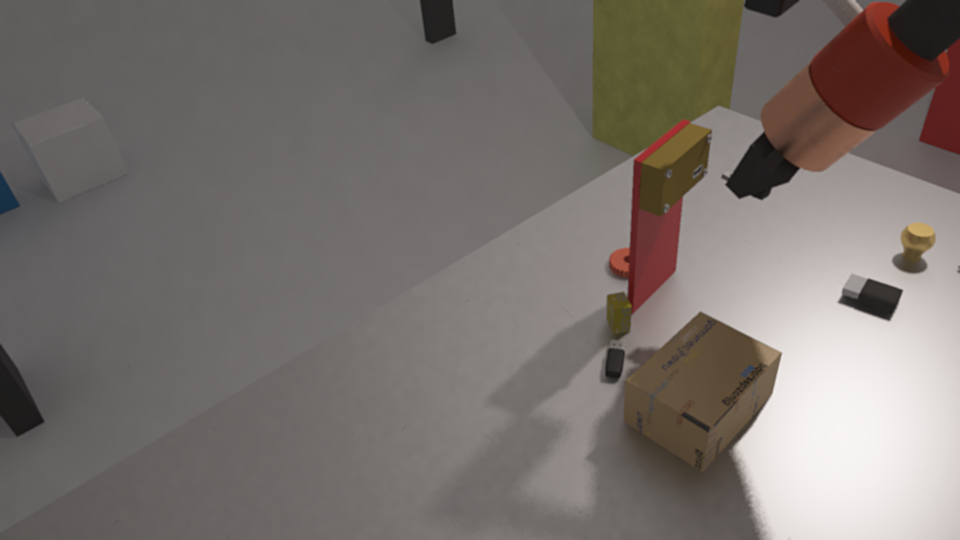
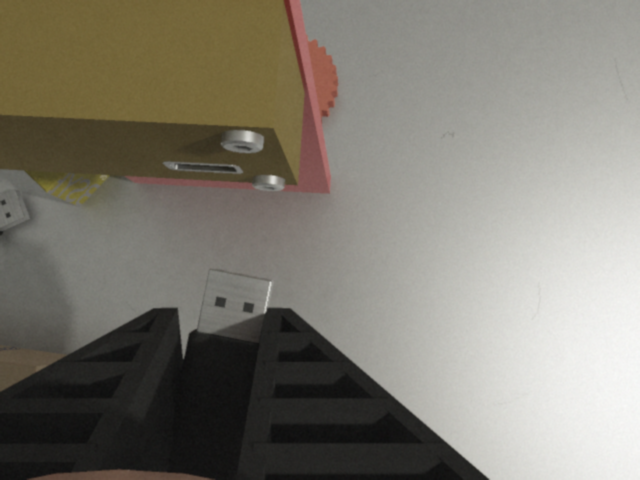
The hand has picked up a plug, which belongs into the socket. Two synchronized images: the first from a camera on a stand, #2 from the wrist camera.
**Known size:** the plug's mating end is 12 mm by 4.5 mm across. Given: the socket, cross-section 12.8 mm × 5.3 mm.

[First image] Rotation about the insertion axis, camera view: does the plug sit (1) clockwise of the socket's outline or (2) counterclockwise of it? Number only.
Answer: 1
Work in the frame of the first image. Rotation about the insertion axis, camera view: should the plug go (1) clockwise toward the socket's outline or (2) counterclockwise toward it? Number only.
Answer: 2
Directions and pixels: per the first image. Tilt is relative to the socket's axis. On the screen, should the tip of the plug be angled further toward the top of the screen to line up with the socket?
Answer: No
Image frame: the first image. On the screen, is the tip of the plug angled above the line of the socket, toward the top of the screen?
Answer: Yes
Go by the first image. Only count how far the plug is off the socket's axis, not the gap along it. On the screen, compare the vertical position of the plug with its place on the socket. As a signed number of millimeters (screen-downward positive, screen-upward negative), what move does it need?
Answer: +5.4 mm
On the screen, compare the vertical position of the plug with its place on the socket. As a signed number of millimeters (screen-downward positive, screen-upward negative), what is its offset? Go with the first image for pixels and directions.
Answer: -5.4 mm
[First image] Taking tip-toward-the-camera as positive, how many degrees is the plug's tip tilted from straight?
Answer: -4 degrees
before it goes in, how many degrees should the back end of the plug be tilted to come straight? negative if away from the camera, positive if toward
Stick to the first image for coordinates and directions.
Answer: -4°
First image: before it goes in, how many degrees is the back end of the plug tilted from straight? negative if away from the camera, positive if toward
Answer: +4°
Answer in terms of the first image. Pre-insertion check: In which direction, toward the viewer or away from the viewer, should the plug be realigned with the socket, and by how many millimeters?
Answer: Toward the viewer, 7.4 mm
